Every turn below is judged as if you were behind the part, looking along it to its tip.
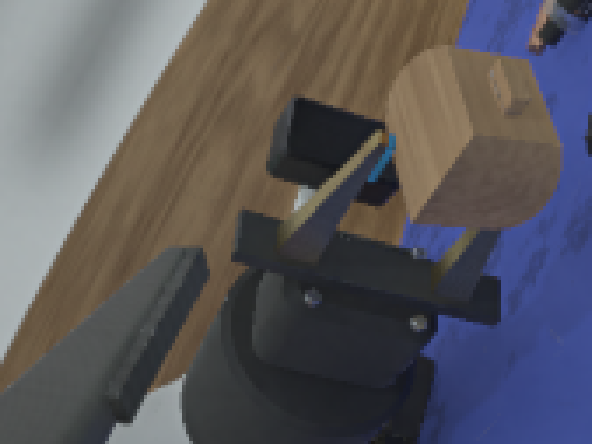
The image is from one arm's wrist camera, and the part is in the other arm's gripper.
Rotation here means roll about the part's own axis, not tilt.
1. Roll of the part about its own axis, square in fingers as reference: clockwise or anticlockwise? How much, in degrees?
14 deg clockwise

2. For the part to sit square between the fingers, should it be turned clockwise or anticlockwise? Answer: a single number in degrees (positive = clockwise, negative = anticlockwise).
-14
